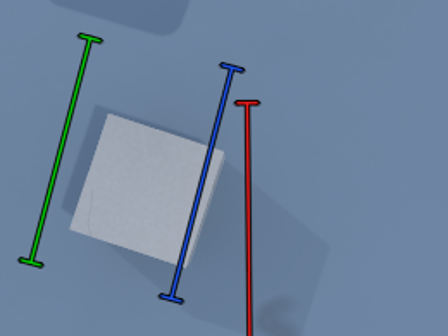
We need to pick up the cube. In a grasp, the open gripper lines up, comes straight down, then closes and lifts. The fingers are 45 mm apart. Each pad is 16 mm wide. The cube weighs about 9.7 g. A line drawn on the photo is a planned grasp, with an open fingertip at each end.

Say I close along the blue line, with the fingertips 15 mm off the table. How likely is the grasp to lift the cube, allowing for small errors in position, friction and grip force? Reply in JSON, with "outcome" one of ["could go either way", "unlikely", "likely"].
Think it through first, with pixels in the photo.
Open fingertips: (171, 298) and (232, 67)
Way in: clear.
The fingers overlap it by 7 mm from their tips.
Width at the pads: 21 mm
Once gripped, the pads press on it head-on.
Weight: about 9.7 g
Center of mass: (152, 192), 8 mm horizontally from the middle of where it's gripped
The pads can hold that.
Answer: {"outcome": "likely"}
